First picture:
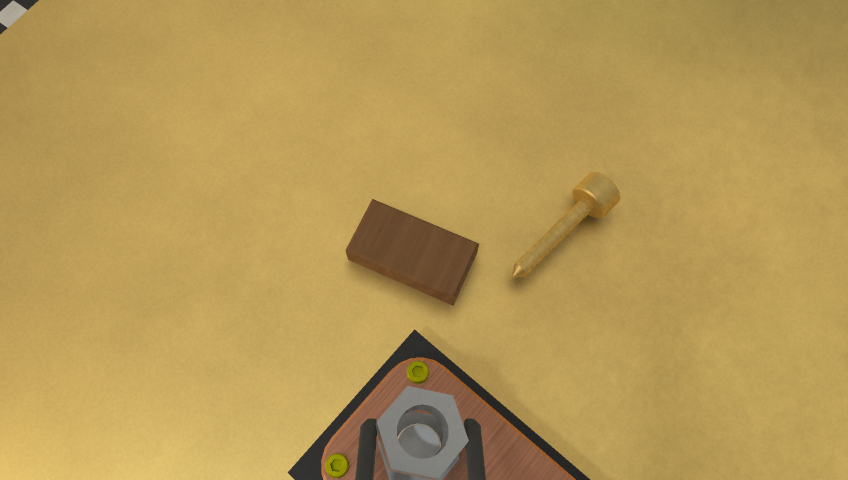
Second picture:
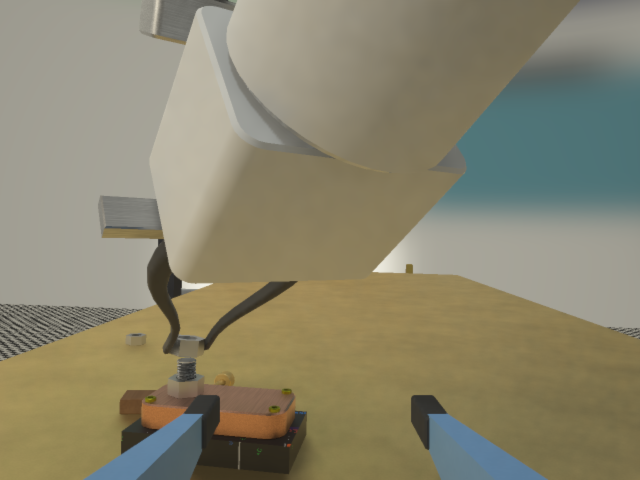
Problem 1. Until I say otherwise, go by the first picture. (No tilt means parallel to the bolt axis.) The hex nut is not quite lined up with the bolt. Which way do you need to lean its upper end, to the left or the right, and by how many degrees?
To the left, 5.8°
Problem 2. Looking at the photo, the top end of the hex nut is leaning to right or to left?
right
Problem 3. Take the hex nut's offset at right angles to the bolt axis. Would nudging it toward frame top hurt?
Yes
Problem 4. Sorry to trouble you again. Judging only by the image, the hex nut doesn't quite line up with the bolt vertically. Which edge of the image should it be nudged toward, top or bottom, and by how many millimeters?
Bottom, 2.2 mm
